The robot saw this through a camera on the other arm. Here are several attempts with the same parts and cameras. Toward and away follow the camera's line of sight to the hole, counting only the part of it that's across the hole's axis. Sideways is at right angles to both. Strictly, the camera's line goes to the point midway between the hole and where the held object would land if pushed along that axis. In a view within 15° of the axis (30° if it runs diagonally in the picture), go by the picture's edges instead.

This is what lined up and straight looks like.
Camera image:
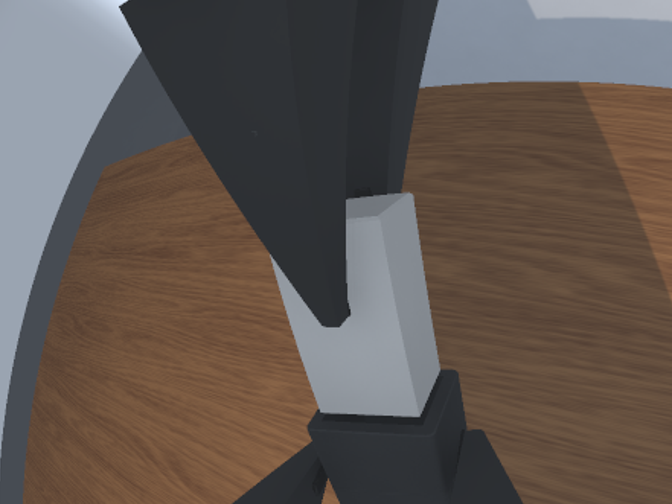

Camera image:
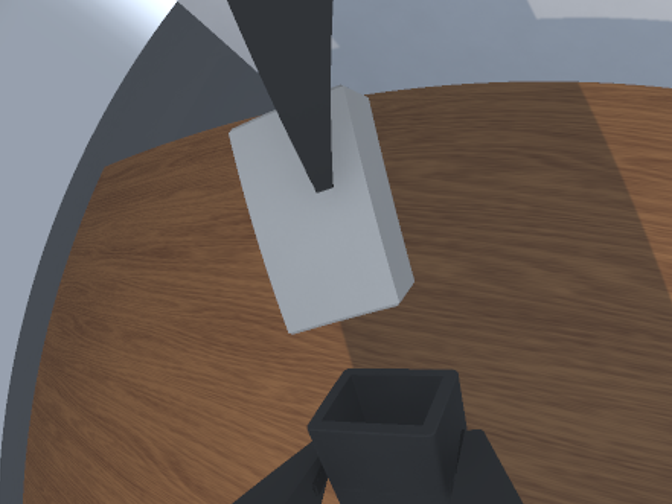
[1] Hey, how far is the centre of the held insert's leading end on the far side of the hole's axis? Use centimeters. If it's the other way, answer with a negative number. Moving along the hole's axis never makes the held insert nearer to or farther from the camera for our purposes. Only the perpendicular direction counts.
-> 0.15

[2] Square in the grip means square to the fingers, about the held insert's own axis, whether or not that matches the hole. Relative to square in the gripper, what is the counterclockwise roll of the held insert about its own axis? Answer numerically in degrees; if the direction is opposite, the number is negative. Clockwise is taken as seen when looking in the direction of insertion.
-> -20

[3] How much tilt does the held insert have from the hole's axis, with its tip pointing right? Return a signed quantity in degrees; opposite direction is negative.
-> 4

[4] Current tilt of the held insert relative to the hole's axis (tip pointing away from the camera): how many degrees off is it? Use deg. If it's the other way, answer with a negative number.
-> -12
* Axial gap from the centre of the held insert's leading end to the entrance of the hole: 2.94 cm

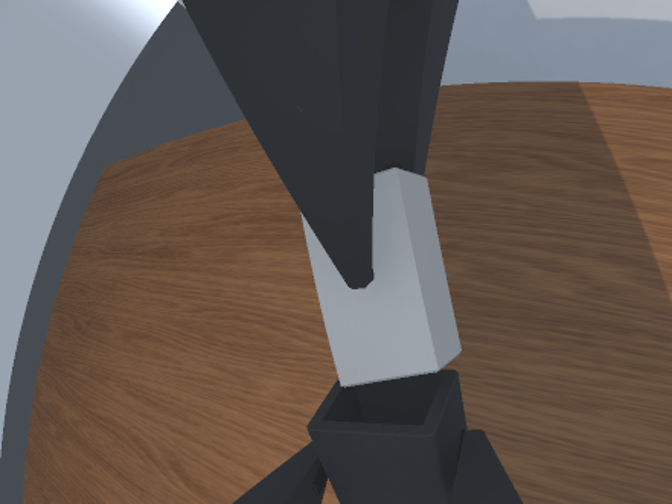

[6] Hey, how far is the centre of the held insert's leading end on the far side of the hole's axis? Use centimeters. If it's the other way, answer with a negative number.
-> 0.24

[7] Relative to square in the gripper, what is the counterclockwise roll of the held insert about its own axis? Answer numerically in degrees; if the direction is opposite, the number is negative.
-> 2

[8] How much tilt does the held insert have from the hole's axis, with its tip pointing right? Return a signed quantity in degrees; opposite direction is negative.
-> 0

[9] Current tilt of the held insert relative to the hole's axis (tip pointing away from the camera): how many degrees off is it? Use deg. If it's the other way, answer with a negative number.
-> -22
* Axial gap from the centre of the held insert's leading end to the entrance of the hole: 0.61 cm

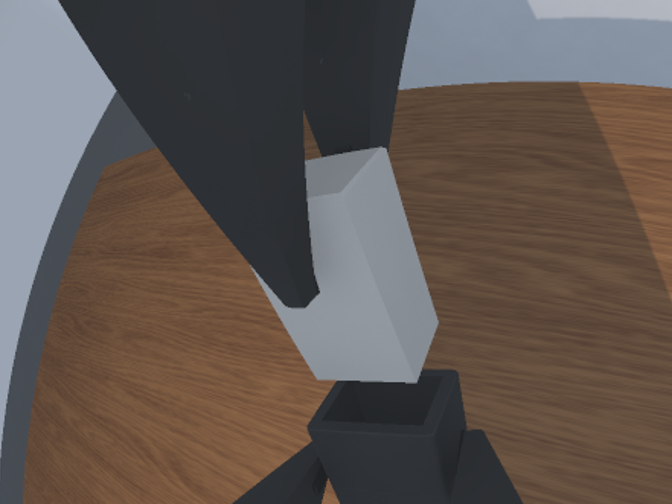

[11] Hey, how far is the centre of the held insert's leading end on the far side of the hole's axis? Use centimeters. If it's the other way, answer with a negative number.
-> 0.07

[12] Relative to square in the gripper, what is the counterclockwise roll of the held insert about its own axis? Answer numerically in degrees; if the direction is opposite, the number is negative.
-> 0

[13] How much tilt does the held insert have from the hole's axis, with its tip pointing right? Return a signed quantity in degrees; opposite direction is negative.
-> 9

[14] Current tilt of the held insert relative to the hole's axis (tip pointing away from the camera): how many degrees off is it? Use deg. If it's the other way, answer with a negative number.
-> 12
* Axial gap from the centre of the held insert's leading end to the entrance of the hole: 1.49 cm

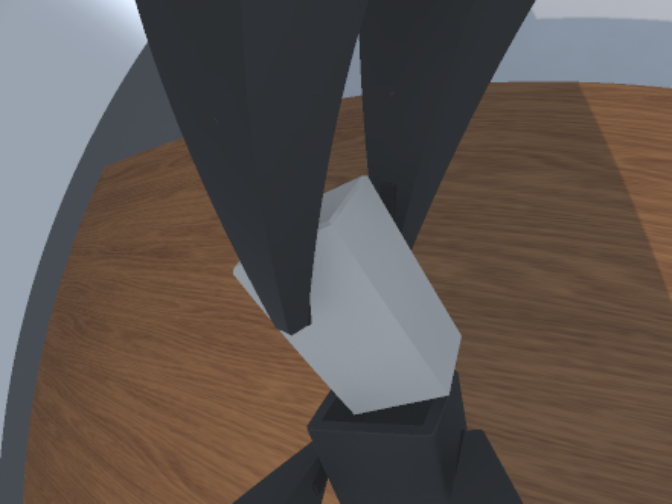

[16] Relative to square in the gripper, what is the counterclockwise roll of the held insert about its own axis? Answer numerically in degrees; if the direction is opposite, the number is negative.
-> 15

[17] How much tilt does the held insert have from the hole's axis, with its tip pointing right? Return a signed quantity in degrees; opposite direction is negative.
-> 20

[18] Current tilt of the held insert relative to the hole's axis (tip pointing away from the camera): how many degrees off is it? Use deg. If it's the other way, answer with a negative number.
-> 5
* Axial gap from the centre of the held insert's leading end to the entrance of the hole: 0.68 cm

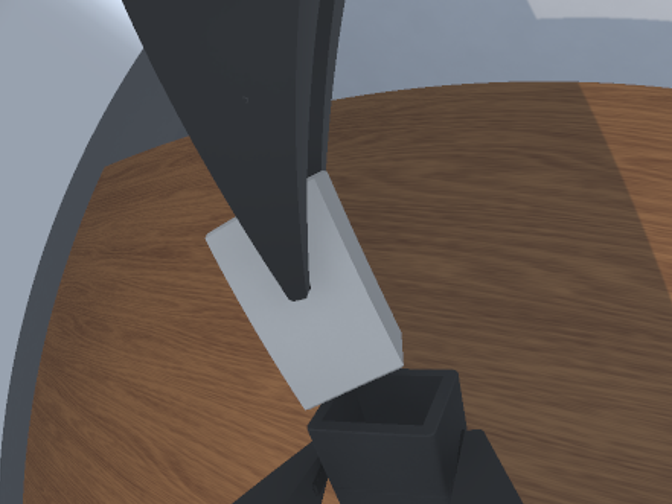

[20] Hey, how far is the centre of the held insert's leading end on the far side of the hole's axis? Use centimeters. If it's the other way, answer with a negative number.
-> 0.35

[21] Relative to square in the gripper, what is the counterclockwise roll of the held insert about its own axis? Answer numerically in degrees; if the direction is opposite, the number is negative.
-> 1

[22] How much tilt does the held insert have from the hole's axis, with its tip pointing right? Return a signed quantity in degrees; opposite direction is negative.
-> 13

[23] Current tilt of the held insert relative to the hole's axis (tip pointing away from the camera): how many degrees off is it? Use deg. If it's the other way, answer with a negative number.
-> -7
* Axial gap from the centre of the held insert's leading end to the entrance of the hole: 0.93 cm

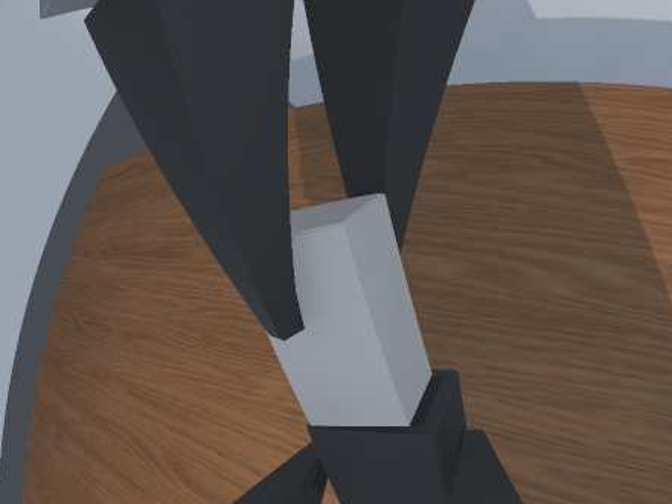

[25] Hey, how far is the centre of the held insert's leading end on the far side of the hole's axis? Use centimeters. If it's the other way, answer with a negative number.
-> -0.47

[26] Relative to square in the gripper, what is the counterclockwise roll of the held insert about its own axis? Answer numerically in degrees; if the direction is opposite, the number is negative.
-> 20

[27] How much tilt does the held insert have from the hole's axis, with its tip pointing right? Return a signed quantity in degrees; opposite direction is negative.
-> 4

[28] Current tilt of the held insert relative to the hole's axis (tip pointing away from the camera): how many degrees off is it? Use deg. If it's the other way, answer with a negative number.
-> 0
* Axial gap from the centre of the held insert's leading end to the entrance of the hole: 0.30 cm

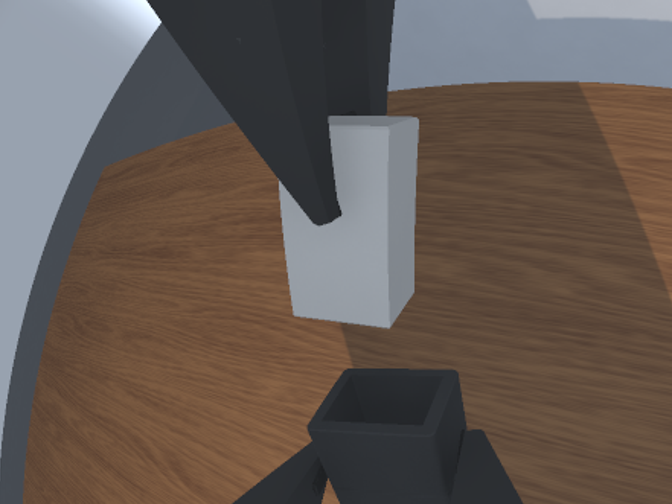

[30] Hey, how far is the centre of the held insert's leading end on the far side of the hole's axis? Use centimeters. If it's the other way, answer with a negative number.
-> 1.79

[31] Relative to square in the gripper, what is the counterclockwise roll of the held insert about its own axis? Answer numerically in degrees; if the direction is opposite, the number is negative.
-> 0

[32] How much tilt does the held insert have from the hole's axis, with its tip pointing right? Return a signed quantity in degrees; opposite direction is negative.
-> -8

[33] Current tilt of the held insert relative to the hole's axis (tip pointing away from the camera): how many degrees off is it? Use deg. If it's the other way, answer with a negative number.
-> 5
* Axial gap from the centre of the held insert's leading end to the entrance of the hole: 2.32 cm
